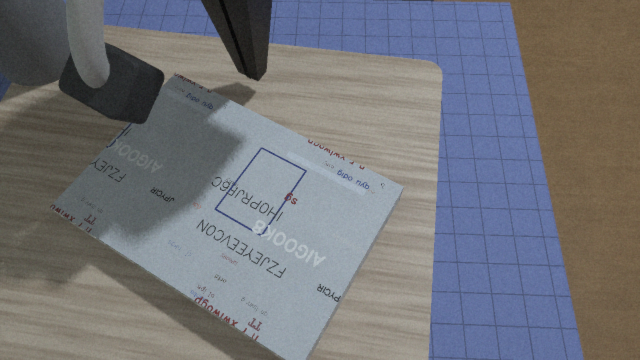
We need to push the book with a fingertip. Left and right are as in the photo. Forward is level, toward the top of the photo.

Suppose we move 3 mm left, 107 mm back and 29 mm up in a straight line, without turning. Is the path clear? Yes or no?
Yes
